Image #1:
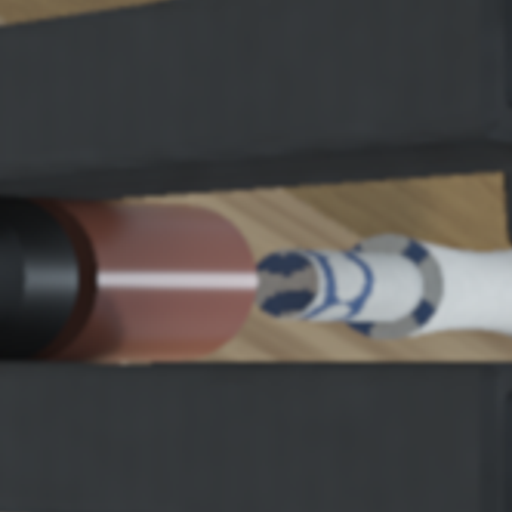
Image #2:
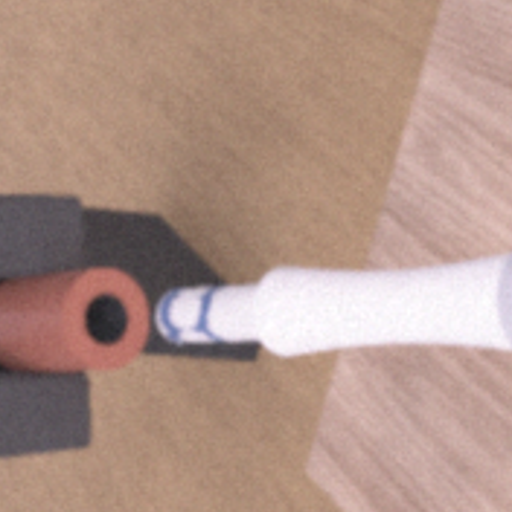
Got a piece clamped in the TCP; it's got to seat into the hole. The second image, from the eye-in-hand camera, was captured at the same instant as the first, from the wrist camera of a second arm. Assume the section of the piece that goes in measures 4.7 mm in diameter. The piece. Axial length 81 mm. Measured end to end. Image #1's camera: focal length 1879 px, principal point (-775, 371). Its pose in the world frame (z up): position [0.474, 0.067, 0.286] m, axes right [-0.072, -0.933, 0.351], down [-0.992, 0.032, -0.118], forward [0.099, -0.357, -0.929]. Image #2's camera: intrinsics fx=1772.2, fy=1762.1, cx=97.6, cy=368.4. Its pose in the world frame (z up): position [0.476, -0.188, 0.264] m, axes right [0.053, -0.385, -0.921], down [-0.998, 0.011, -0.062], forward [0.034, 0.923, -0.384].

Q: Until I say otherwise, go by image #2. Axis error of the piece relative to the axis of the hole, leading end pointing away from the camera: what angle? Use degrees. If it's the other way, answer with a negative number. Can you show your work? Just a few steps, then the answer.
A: Leading end at (176, 316)
30 mm back along its center line: (424, 305)
If it were straight, that would be at (405, 303)
The difference has a component of 19.9 px farther from the camera
At about 9.79 px/mm, that's 19.9 / 9.79 = 2.0 mm
Its tail end leans asin(2.0 / 30) = 4° that way, so its leading end points closer to the camera
So: -4
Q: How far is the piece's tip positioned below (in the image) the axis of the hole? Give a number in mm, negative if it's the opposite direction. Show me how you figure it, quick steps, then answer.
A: Leading end at (176, 316), hole at (106, 319)
Gap along the axis ≈ 11.6 mm
Pushed straight in, it lands at (106, 319)
Its miss has a component of 0.3 px down in the image
Scale that way ≈ 10.41 px/mm
Offset = 0.3 / 10.41 = 0.0 mm
So: 0.0
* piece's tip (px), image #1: (284, 284)
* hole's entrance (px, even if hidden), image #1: (180, 282)
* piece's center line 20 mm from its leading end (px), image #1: (422, 288)
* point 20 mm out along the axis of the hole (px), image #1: (354, 284)
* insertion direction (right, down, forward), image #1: [-0.86, 0.02, -0.51]
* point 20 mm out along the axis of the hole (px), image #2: (232, 312)
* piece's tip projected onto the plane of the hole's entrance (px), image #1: (179, 282)
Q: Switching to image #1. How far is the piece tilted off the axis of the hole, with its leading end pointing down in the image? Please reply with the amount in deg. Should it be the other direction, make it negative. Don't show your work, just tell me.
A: -1
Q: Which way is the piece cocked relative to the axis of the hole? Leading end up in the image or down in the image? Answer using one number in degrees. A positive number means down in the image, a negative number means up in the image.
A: -1
